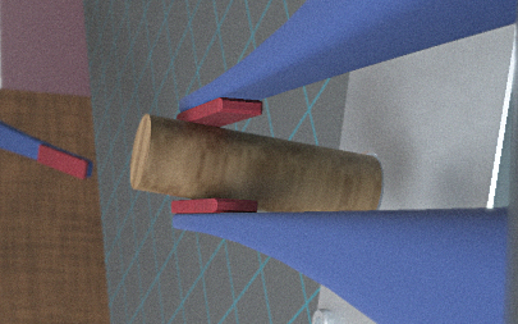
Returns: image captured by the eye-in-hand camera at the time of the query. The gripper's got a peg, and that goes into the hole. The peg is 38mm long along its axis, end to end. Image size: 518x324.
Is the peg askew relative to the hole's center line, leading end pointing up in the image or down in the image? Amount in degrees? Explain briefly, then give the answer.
Leading end at (364, 191)
30 mm back along its center line: (190, 160)
If it were straight, that would be at (191, 179)
The difference has a component of 18.8 px up in the image
At about 6.38 px/mm, that's 18.8 / 6.38 = 2.9 mm
Its back end leans asin(2.9 / 30) = 6° that way, so its leading end points down in the image
Final answer: 6 degrees down

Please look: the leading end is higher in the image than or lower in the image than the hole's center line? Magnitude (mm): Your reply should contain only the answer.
0.7 mm lower

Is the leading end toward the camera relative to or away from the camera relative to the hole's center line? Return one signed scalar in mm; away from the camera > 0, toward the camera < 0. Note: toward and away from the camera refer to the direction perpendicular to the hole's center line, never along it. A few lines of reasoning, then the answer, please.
Leading end at (364, 191), hole at (365, 187)
Gap along the axis ≈ 8.7 mm
Pushed straight in, it lands at (412, 194)
Its miss has a component of 47.3 px toward the camera
Scale that way ≈ 2.9 px/mm
Offset = 47.3 / 2.9 = 16.3 mm
Final answer: -16.3
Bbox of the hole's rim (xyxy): [349, 152, 382, 221]
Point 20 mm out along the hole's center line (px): (262, 179)
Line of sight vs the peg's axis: 65 degrees
